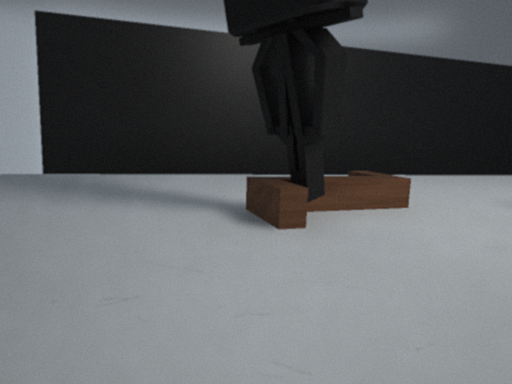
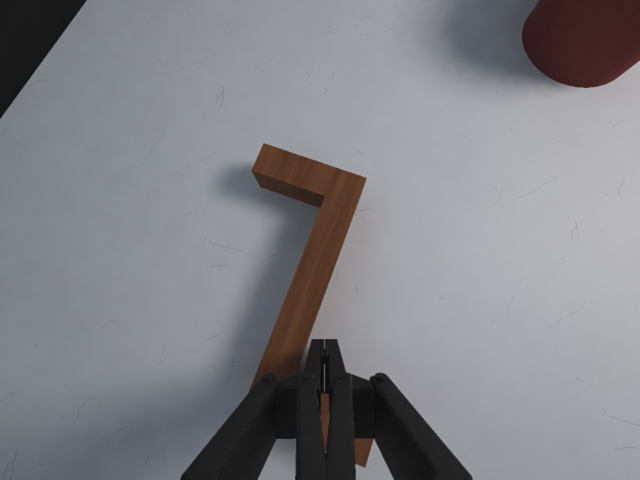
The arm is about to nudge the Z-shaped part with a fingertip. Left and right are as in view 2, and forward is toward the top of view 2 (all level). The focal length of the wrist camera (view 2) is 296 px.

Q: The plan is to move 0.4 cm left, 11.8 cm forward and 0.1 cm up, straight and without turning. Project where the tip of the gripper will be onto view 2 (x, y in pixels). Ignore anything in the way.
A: (318, 162)

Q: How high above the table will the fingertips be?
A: 1.5 cm

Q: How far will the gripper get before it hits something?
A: About 0.6 cm

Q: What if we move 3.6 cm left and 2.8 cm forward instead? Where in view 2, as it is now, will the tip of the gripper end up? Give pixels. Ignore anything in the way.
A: (261, 305)
